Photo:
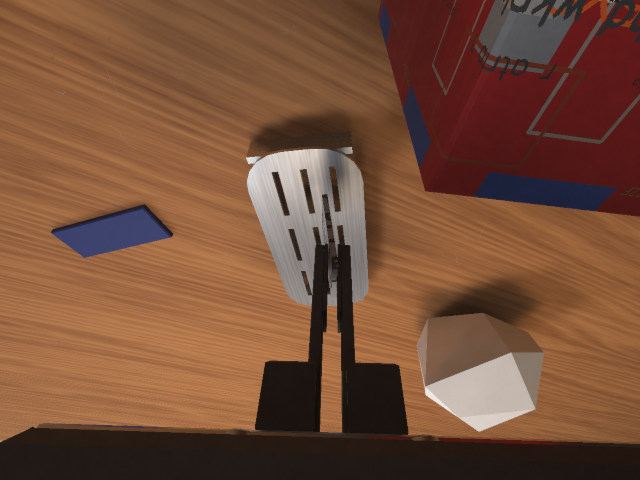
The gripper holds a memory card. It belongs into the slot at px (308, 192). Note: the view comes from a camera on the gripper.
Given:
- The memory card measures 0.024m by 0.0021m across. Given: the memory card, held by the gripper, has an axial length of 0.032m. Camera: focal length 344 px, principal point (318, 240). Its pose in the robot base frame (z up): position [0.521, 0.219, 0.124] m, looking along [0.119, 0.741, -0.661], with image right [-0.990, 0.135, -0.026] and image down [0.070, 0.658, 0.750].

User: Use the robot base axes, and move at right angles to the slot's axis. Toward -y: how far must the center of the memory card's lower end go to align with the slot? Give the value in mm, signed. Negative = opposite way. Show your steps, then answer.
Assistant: Move to the right ≈ -7.3 mm, along [-0.98, 0.18, 0.00]
Move away from the viewer ≈ -2.7 mm, along [0.18, 0.98, 0.00]
y: -7.3 × 0.18 + -2.7 × 0.98 = -4.0 mm
Answer: 4.0
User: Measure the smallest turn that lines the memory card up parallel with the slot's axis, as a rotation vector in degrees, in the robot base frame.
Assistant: [7, 7, 0]
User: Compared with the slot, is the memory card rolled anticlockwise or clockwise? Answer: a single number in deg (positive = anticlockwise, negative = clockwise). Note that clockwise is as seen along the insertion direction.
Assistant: -7
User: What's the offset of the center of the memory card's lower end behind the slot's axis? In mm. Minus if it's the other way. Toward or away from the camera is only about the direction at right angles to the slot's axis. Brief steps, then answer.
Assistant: Leading end at (324, 213), slot at (308, 192)
Gap along the axis ≈ 9.5 mm
Pushed straight in, it lands at (324, 198)
Its miss has a component of 4.8 px away from the viewer
Scale that way ≈ 1.78 px/mm
Offset = 4.8 / 1.78 = 2.7 mm
Answer: 2.7
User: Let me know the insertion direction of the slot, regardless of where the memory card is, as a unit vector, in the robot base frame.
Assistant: [0.00, 0.00, -1.00]
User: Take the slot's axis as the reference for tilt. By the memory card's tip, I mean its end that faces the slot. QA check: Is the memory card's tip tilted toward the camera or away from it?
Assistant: The tip is tilted 6° toward the camera.
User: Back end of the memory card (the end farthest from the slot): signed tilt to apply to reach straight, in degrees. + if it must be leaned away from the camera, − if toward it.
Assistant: -6°
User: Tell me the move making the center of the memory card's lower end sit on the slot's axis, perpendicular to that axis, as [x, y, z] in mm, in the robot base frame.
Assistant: [6.7, -3.9, 0.0]
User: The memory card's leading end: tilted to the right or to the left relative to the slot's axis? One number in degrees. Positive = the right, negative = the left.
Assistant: -8
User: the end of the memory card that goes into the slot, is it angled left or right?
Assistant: left
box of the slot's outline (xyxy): [300, 169, 315, 213]
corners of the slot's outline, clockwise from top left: (300, 169), (306, 169), (315, 213), (309, 213)
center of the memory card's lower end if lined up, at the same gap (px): (306, 208)
